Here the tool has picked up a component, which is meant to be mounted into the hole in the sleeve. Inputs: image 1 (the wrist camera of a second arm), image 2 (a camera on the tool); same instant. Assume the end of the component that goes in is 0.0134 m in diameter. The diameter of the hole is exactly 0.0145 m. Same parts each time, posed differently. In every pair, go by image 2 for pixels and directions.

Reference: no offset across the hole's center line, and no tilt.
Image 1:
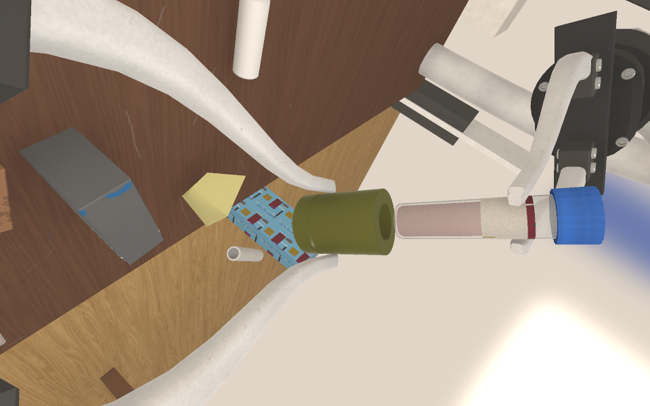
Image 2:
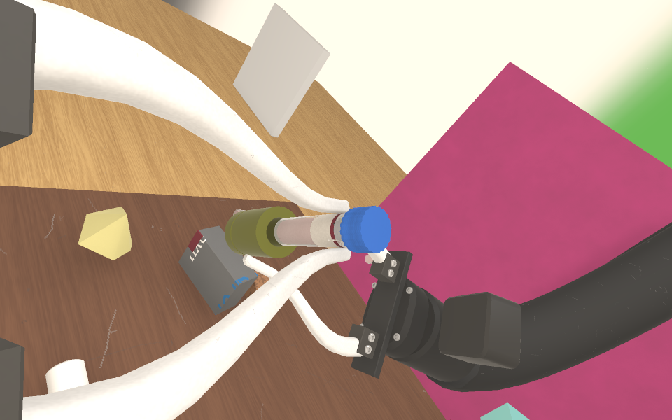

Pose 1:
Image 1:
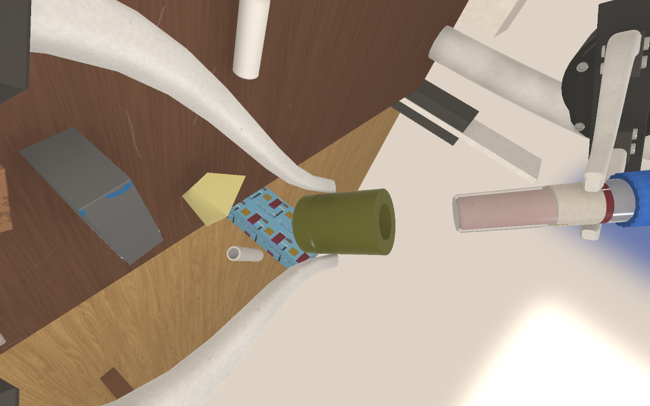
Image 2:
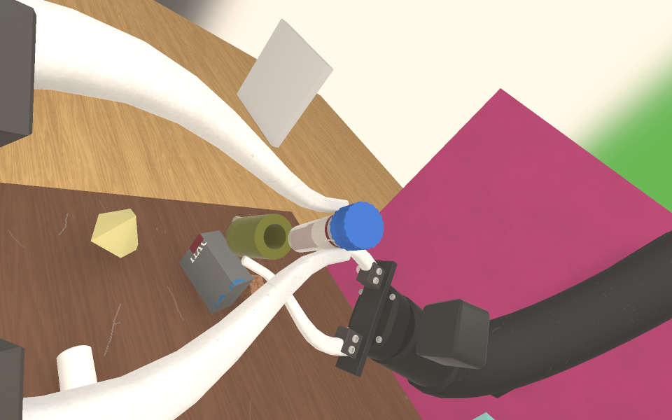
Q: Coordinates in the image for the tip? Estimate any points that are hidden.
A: (299, 238)
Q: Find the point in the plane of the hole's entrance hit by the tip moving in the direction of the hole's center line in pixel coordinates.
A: (272, 238)

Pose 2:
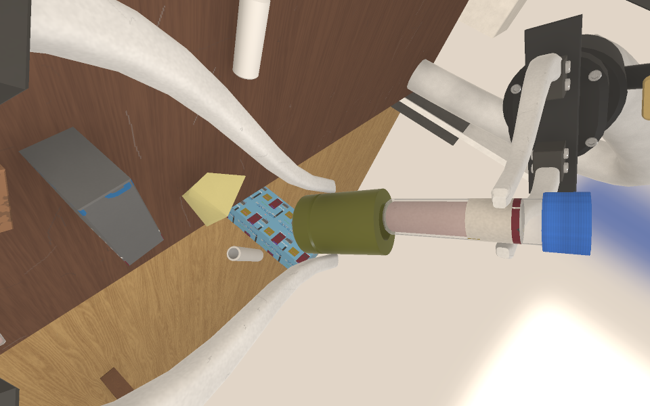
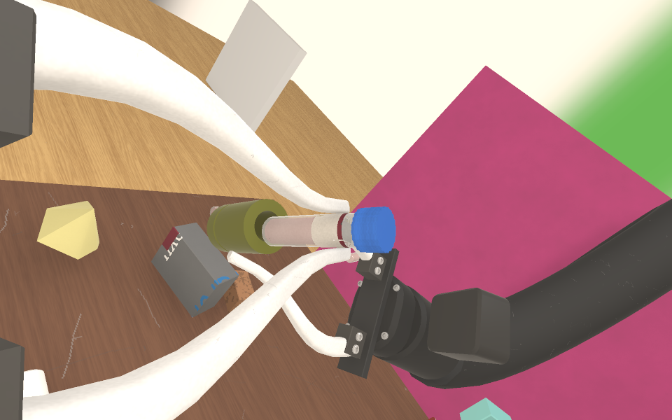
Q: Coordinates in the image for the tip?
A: (271, 231)
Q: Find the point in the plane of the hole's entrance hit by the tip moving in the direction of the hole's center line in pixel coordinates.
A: (268, 231)
